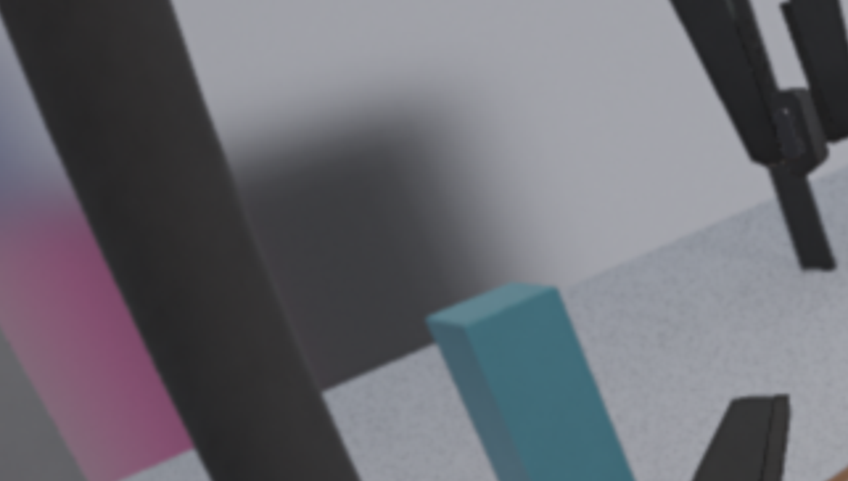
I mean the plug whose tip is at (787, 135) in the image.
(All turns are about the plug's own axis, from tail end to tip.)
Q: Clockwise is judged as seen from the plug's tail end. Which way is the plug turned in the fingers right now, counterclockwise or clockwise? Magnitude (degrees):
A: counterclockwise, 4.3 degrees
